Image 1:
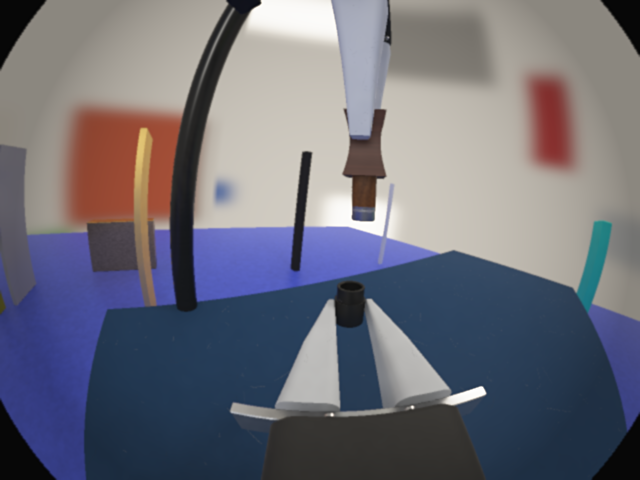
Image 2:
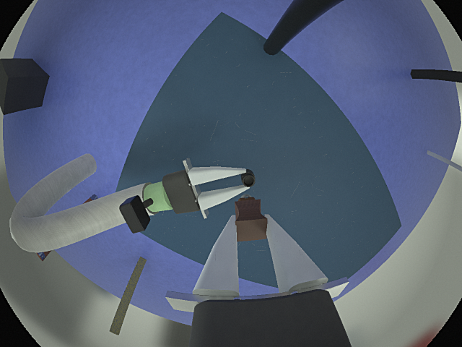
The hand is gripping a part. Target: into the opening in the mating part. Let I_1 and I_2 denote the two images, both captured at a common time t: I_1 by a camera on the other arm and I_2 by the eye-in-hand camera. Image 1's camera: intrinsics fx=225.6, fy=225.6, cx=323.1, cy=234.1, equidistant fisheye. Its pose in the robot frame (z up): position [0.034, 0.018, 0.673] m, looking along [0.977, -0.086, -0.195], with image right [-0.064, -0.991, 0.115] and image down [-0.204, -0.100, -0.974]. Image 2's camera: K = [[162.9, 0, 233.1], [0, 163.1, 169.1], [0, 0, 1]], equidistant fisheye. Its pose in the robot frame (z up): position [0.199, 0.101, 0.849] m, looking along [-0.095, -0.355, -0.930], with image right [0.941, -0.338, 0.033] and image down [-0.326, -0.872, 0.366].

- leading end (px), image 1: (363, 220)
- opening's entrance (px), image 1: (351, 285)
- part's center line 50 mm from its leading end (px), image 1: (365, 146)
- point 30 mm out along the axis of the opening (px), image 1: (353, 248)
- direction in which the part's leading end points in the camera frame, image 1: [-0.02, 0.98, 0.20]
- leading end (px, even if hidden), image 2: (246, 199)
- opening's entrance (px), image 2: (248, 181)
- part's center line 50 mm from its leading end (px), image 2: (249, 219)
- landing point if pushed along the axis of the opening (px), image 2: (243, 185)
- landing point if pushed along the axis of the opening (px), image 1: (358, 291)

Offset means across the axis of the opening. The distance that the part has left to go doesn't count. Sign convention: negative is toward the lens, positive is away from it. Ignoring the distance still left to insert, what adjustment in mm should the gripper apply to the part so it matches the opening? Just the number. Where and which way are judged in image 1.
9.4

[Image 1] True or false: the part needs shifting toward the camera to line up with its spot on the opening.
False

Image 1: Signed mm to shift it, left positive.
5.8 mm
